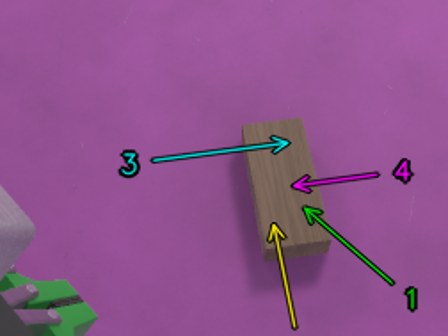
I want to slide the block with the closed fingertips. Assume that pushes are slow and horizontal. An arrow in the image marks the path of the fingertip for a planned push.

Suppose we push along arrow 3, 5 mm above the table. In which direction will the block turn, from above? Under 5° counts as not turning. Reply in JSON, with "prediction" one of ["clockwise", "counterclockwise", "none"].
{"prediction": "clockwise"}
